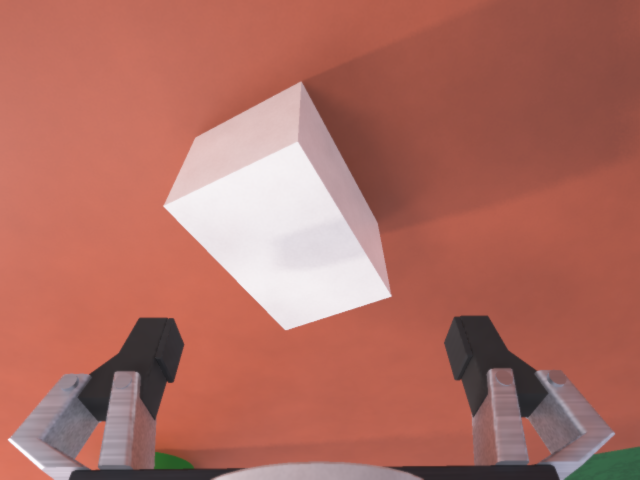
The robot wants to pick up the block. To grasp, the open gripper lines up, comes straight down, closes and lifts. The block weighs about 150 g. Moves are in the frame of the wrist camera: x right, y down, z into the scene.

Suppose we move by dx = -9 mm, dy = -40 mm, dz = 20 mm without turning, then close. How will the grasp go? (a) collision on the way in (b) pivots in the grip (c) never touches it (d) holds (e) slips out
d

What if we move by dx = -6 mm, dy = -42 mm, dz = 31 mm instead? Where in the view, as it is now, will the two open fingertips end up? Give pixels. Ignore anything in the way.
[192, 212] and [410, 212]

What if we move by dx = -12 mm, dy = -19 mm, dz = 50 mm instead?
[192, 265] and [388, 264]
